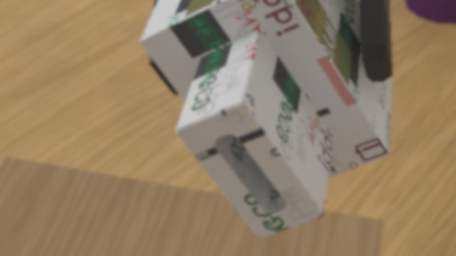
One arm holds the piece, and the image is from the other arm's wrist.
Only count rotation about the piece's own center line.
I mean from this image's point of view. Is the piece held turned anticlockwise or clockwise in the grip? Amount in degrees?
21° anticlockwise
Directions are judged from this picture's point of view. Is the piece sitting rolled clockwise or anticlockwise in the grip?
anticlockwise
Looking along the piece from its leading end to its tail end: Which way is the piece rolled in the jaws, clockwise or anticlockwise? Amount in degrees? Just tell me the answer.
21° anticlockwise
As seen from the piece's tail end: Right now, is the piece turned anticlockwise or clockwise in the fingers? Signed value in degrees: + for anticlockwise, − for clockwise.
-21
